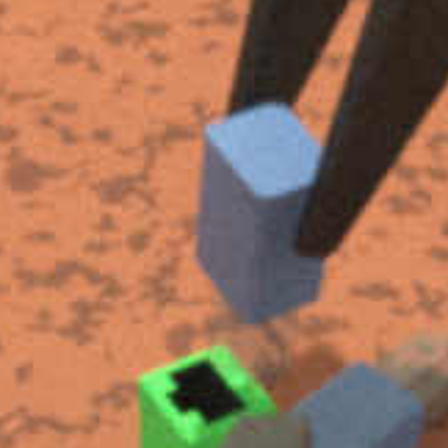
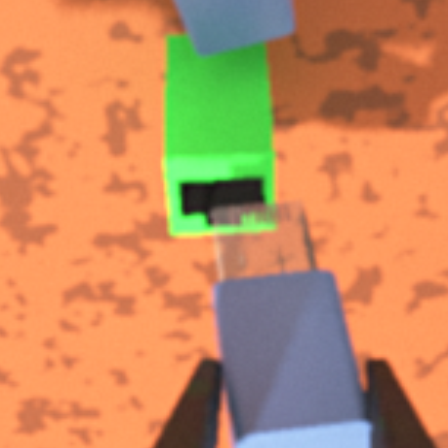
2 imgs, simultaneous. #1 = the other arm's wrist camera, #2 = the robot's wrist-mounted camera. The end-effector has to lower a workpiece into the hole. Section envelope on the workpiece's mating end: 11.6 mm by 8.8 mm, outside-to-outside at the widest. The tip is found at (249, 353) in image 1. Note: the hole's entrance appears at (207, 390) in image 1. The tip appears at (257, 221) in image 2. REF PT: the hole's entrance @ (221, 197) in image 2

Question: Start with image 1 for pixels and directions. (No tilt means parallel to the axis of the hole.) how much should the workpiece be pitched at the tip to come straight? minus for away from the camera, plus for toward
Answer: +4°

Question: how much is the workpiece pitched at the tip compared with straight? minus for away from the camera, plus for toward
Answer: -4°

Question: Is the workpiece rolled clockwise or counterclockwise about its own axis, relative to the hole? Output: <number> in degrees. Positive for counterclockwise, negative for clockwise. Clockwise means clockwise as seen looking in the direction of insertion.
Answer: 0

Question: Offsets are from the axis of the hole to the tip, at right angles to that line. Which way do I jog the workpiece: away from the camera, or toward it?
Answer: away

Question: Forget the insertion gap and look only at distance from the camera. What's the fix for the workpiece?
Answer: Move it away from the camera.
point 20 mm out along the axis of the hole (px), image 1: (208, 288)
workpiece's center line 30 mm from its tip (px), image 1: (266, 197)
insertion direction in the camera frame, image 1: [-0.10, 0.74, 0.67]
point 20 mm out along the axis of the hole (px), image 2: (225, 302)
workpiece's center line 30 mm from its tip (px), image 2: (292, 401)
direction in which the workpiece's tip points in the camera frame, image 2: [-0.13, -0.73, 0.67]
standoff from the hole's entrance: 0.95 cm
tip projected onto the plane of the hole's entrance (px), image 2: (254, 173)
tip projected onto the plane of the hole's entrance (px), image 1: (247, 400)

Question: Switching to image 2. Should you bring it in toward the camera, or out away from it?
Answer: Out away from it

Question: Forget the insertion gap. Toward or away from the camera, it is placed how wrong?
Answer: Too much toward the camera
